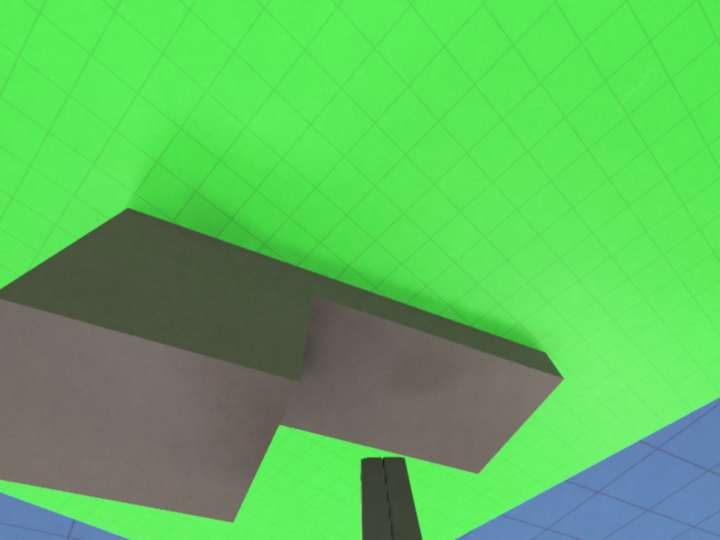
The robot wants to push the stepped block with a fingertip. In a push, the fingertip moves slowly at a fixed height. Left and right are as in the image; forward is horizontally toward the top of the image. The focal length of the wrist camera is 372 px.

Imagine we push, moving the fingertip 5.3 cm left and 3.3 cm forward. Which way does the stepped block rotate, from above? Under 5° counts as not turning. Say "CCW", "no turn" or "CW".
no turn
